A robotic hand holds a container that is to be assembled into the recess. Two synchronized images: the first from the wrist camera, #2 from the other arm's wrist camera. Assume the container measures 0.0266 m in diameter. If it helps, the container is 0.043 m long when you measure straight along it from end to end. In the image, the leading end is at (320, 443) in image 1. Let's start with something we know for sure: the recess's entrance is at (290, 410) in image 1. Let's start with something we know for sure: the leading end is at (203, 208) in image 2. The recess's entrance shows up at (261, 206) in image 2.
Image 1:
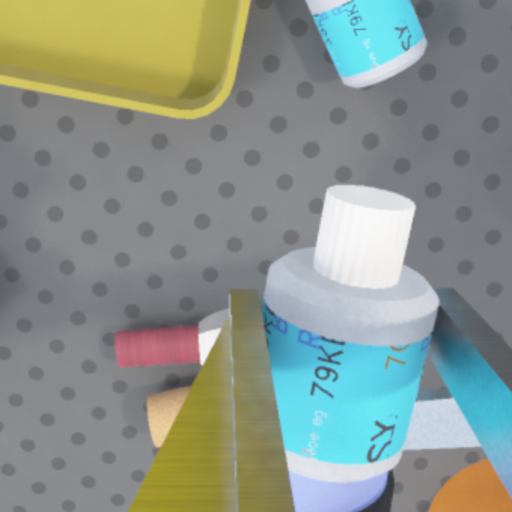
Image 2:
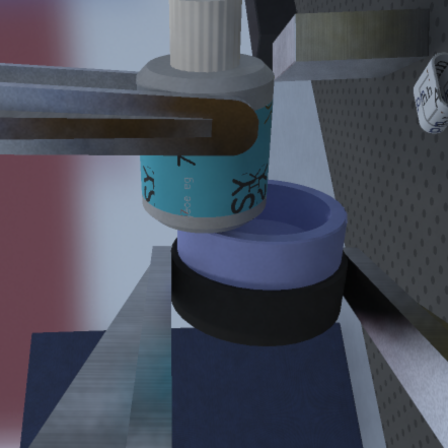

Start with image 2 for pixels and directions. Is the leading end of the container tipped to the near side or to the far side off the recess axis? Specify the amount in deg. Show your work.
If it were straight, the container would be seen about 68° from end-on
It's seen about 63° from end-on
Its rear end leans 68 - 63 = 5° to the near side, so its leading end points to the far side
Final answer: Far side, 5°
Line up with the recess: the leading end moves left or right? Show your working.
Leading end at (203, 208), recess at (261, 206)
Gap along the axis ≈ 1.0 mm
Pushed straight in, it lands at (203, 212)
Its miss has a component of 57.4 px left
Scale that way ≈ 4.55 px/mm
Offset = 57.4 / 4.55 = 12.6 mm
Final answer: Right
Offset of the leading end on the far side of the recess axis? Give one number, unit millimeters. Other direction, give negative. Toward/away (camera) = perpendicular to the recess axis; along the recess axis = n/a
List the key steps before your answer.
Image 2: leading end at (203, 208), recess at (261, 206)
Image 1: leading end at (320, 443), recess at (290, 410)
Let g be the gap along the axis, d the offset away from image 2's camera, and s the offset to the right in image 2
s ≈ -12.6 mm
In image 2 it looks -1.3 mm out along the axis: 0.93 g + 0.37 d + 0.02 s = -1.3
In image 1 it looks 5.4 mm across the axis (right is positive): -1.0 d - 0.02 s = 5.4
Solving: g = 0.9 mm, d = -5.1 mm
Final answer: -5.1
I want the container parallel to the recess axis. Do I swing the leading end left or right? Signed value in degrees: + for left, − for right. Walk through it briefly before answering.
Leading end at (203, 208)
30 mm back along its center line: (204, 67)
If it were straight, that would be at (208, 65)
The difference has a component of 3.0 px left
At about 5.16 px/mm, that's 3.0 / 5.16 = 0.6 mm
Its rear end leans asin(0.6 / 30) = 1° that way, so its leading end points right
Final answer: 1
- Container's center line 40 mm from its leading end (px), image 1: (367, 215)
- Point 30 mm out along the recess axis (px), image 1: (306, 253)
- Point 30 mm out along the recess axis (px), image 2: (272, 68)
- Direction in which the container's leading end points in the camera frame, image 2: [0.02, 0.87, 0.50]
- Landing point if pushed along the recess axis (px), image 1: (319, 448)
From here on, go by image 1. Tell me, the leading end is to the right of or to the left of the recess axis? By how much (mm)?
Right, 5.7 mm
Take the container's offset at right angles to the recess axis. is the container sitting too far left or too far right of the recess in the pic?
too far right
